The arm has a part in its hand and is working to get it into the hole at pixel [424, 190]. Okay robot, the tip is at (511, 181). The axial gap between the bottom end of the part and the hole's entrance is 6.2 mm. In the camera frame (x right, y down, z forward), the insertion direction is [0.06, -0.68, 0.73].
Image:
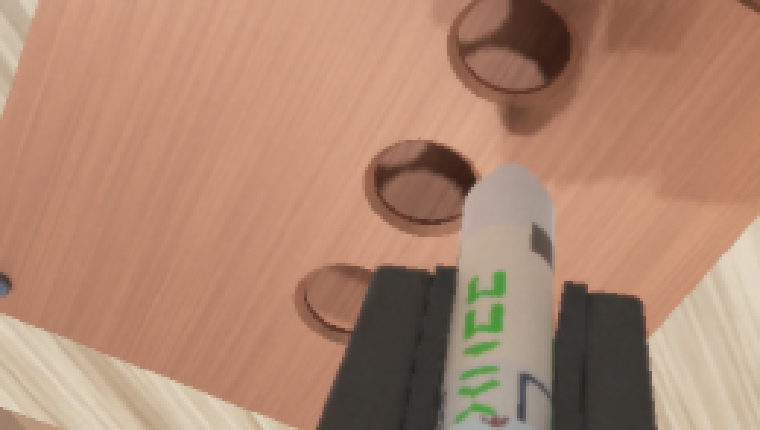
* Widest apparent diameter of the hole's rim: 105 px
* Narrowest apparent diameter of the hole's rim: 81 px
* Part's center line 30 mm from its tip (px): (500, 358)
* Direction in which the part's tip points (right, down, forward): [0.02, -0.63, 0.78]
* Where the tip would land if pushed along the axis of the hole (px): (515, 149)
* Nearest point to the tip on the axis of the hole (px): (418, 222)
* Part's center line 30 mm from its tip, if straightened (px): (488, 374)
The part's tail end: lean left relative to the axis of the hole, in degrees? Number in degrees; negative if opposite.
-1
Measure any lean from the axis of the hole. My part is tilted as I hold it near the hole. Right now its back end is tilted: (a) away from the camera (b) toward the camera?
b
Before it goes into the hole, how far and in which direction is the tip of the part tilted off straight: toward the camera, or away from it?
4° away from the camera
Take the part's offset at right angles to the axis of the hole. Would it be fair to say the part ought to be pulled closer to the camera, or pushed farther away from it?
pushed
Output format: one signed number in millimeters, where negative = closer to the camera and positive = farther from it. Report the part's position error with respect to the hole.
-8
